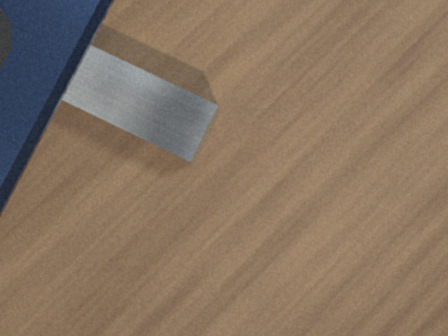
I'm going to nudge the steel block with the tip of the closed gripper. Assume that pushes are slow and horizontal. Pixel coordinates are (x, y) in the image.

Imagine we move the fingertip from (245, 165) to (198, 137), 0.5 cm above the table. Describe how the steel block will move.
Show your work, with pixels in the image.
In the image, it goes mostly left.
The center of mass is at (141, 104).
The push's line passes through the center of mass.
Pushing left, through the center of mass, slides it with almost no turn.
Answer: It slides along with almost no turn.
